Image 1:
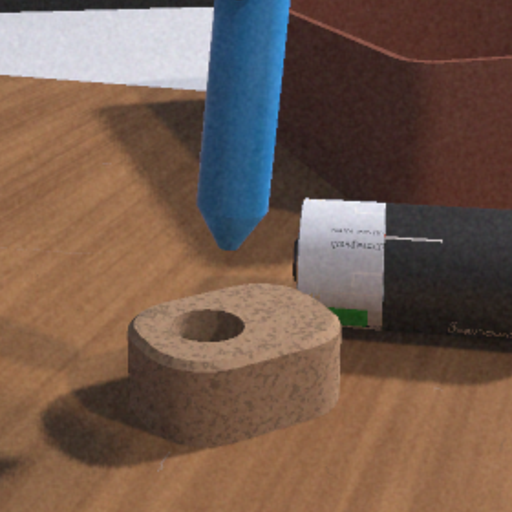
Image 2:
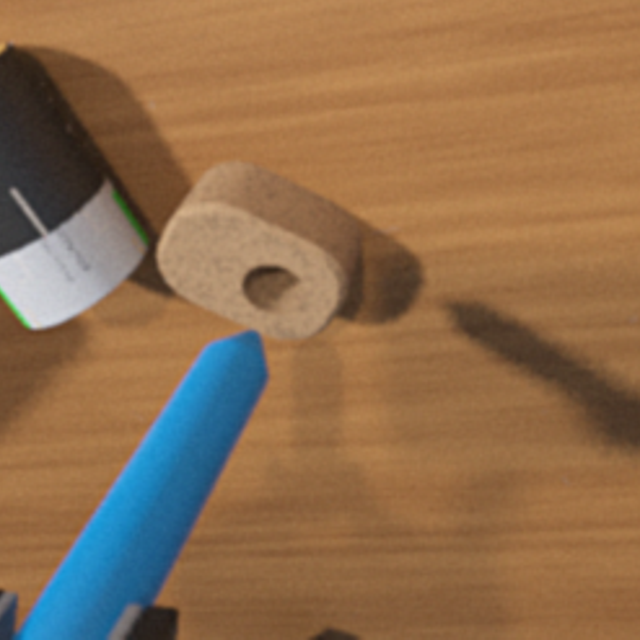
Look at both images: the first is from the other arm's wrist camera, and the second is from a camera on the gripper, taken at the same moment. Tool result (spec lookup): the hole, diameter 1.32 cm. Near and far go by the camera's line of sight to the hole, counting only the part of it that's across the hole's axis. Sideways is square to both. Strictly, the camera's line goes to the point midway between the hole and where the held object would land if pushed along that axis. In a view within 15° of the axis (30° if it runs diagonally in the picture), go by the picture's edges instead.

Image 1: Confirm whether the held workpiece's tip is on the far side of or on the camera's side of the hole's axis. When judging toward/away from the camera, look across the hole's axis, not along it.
camera's side

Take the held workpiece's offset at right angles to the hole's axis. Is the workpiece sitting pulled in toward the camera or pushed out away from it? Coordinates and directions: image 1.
Pulled in toward the camera, 5 mm.

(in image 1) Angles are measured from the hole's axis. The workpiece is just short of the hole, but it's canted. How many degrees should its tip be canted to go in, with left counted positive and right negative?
-6°

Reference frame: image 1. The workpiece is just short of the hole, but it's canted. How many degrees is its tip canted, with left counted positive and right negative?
+6°

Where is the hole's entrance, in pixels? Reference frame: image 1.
(207, 325)

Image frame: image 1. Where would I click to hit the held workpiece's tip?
(227, 247)

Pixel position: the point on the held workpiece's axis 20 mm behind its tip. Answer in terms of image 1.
(239, 133)

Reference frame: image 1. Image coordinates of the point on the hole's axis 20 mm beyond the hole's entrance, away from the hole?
(206, 219)

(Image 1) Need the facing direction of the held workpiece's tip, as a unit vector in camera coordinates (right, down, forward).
[-0.07, 0.98, 0.21]

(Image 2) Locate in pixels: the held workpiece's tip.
(253, 337)

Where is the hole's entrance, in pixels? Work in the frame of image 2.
(273, 290)

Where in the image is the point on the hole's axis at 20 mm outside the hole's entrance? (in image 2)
(236, 374)

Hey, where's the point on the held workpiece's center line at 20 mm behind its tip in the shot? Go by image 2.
(194, 437)

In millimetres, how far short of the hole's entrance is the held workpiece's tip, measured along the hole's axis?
17 mm

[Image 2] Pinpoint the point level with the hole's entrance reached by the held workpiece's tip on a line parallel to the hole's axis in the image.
(283, 268)

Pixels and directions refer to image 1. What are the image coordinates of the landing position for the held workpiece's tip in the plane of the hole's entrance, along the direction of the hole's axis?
(228, 339)

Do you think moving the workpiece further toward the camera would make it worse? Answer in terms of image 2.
Yes

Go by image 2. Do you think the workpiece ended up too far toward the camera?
Yes
